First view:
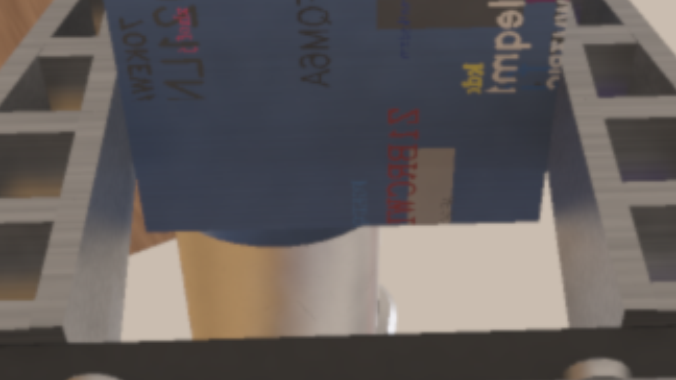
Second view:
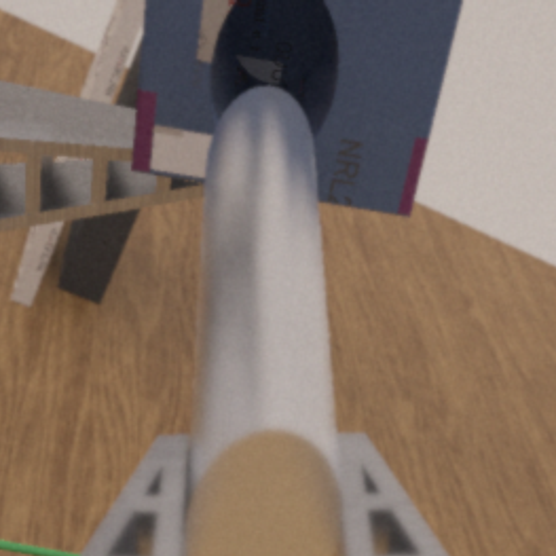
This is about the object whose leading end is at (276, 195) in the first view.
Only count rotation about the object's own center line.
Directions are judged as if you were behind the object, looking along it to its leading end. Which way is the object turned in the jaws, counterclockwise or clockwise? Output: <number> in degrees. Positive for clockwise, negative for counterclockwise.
7
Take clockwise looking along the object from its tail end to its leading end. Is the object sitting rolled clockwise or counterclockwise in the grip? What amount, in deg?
Clockwise, 7 degrees
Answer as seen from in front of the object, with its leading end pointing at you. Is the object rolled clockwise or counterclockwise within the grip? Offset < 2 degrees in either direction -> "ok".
Counterclockwise
